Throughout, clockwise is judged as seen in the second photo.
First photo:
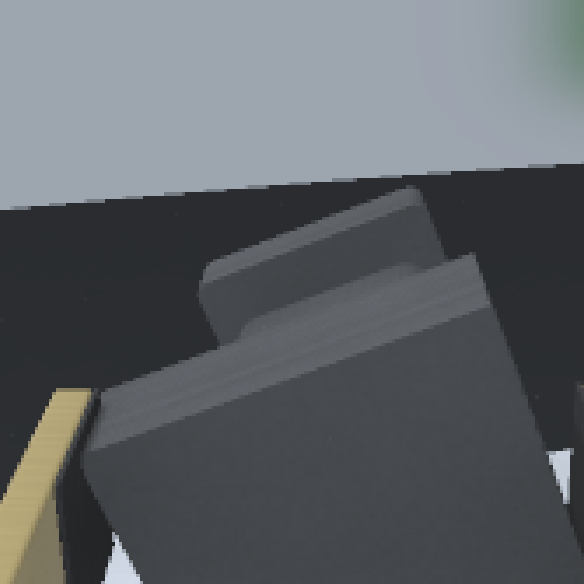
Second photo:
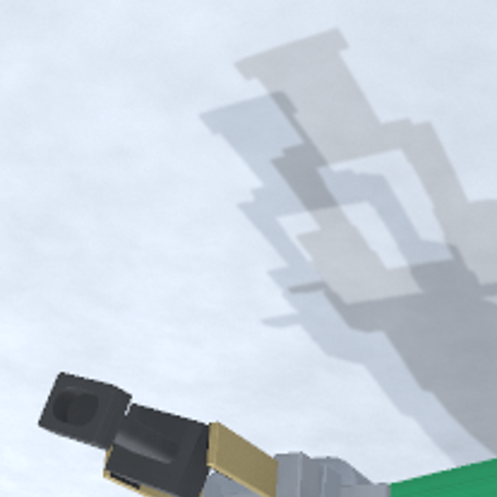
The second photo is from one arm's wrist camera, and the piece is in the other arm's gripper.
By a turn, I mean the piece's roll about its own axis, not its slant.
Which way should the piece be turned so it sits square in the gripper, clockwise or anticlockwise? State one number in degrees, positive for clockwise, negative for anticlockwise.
-21
